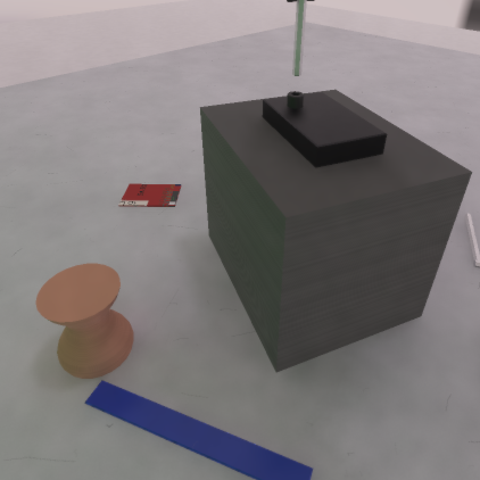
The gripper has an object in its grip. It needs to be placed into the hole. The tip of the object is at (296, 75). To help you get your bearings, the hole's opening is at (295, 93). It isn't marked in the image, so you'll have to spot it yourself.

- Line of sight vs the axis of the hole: 70.6 degrees
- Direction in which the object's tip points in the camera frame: [-0.03, 0.83, 0.55]
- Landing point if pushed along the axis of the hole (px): (295, 92)
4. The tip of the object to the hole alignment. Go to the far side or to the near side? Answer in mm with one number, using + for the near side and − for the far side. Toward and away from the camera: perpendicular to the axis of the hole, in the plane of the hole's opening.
2.0
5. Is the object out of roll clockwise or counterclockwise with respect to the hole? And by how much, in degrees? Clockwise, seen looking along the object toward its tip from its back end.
Can't tell exactly from this view: somewhere between 44.0 degrees clockwise and 14.0 degrees counterclockwise. A closer look or another angle would help.
